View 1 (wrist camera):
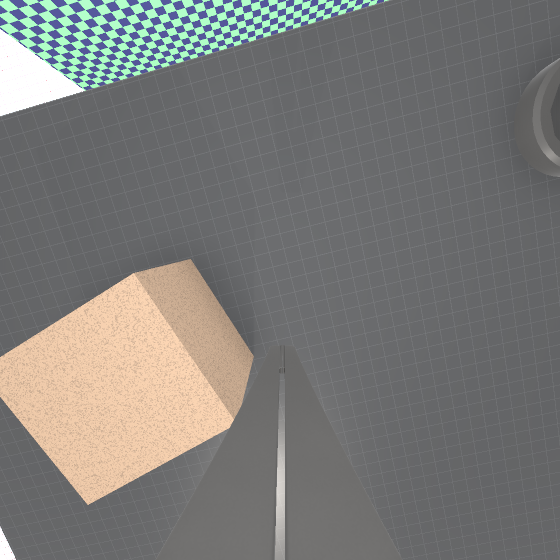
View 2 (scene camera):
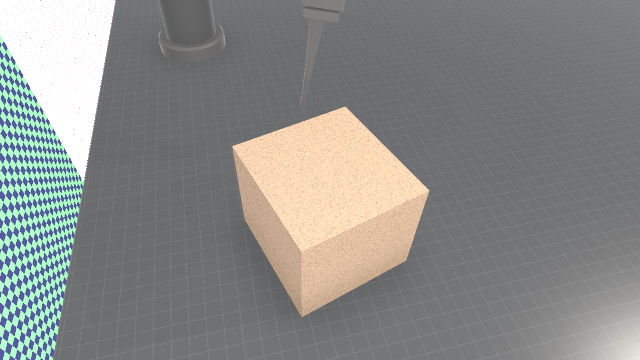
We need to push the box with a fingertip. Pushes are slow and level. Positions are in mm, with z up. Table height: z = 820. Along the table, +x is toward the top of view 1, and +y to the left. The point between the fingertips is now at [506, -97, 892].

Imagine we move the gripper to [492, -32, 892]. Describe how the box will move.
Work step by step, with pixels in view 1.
The push goes from [282, 347] to [183, 367].
In view 1, it goes mostly left.
The center of mass is at [147, 361]. Projected to the push's height, it's at [129, 378].
The push's line passes through the center of mass.
Pushing left, through the center of mass, slides it with almost no turn.
Answer: It slides along with almost no turn.
